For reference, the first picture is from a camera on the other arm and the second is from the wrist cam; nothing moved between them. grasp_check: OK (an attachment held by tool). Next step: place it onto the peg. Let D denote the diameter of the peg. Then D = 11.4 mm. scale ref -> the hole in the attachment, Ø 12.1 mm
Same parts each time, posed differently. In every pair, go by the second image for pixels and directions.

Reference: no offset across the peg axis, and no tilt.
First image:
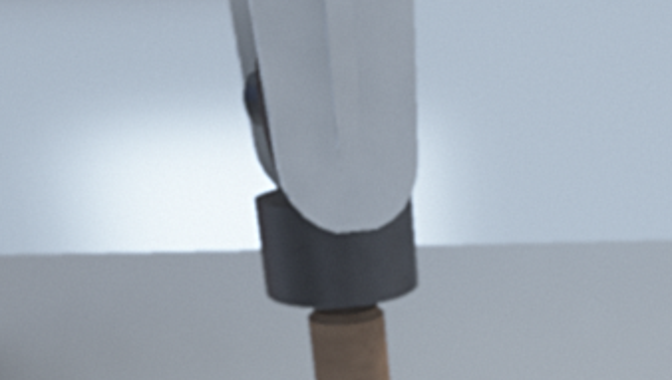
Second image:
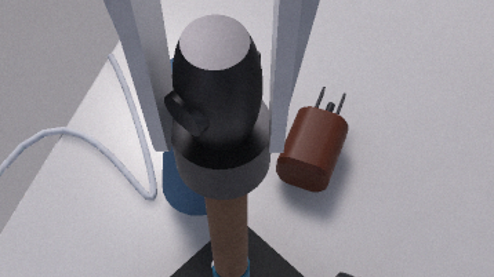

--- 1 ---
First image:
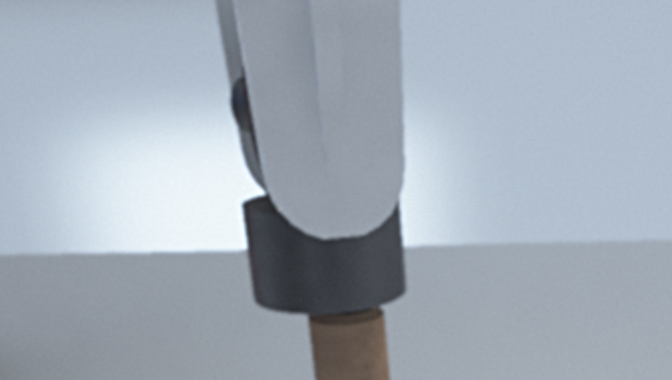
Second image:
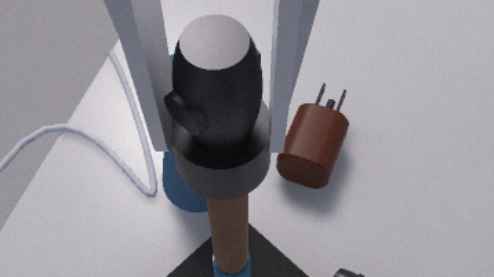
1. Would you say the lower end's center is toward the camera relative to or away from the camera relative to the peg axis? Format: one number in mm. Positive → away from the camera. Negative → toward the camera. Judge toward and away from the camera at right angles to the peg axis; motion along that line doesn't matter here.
-1.8

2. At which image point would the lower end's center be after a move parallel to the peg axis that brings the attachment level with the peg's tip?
(223, 163)

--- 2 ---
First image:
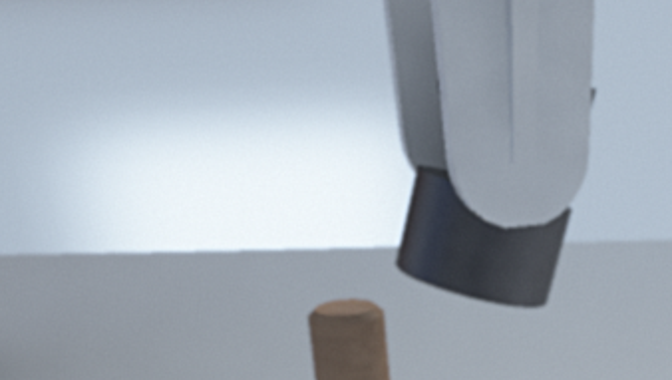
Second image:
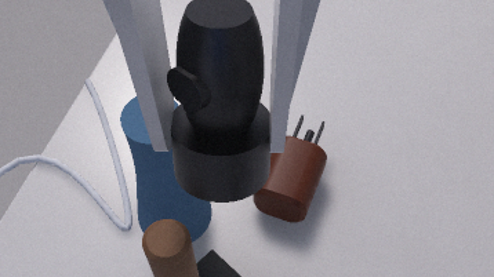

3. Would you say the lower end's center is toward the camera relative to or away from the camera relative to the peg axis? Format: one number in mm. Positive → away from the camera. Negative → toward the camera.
13.0

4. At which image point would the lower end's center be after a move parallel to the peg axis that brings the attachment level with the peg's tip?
(222, 179)

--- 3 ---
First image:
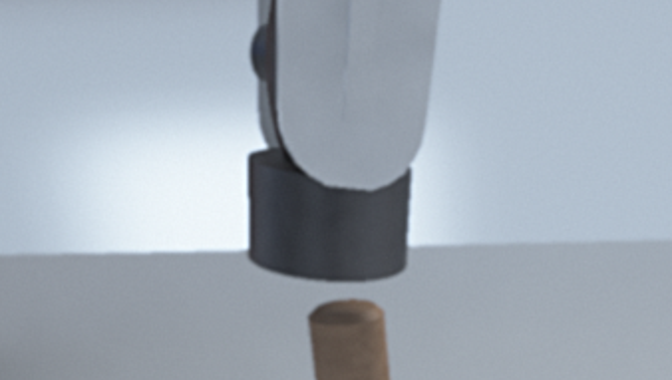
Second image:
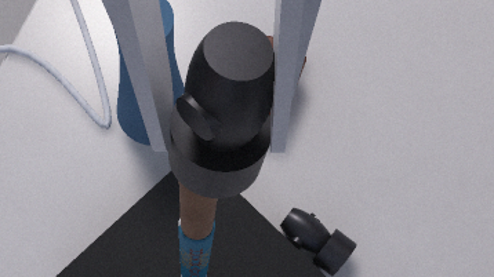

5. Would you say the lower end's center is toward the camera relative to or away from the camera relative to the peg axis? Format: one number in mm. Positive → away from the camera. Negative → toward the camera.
-2.1

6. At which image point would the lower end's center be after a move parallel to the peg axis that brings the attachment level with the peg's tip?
(213, 167)

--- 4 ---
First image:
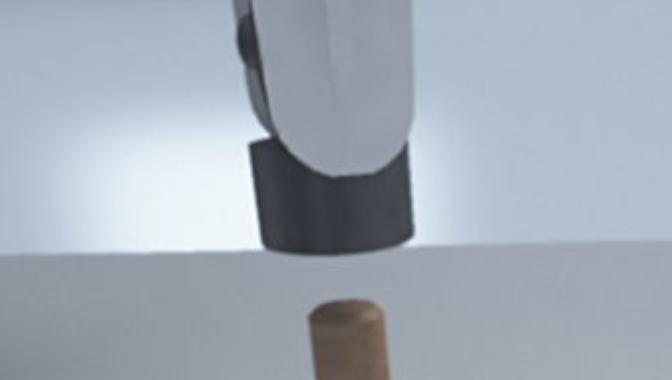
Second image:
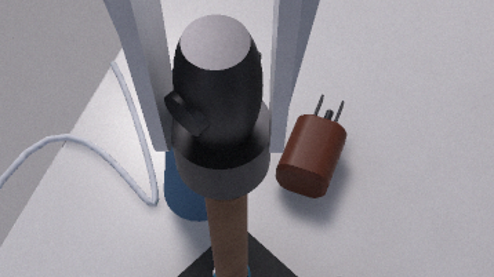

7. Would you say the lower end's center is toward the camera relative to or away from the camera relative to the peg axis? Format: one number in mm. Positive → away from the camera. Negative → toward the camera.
0.1

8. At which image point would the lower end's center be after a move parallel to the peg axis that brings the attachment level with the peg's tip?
(224, 179)

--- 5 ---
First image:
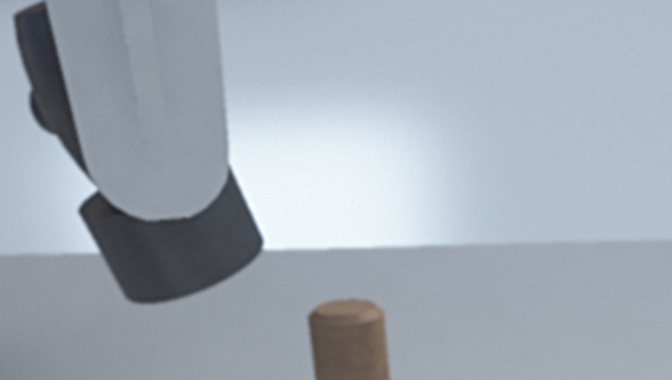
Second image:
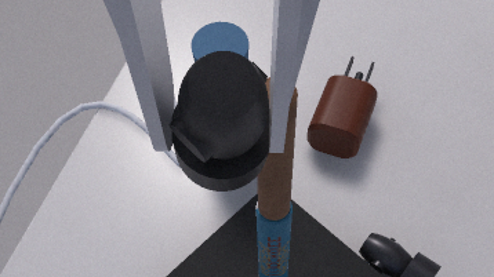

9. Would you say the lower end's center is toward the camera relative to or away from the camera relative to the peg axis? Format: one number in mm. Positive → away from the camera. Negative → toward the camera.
-18.9

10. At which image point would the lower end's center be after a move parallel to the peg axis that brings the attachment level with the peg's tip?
(223, 157)
